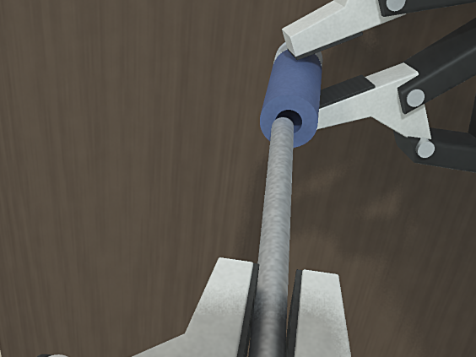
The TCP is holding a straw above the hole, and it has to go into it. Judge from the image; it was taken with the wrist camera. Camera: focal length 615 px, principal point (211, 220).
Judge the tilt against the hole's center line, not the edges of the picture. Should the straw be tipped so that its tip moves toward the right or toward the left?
Its tip should move toward the right.
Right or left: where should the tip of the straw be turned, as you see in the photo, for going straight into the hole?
right
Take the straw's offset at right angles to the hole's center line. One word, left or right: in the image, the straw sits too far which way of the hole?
left
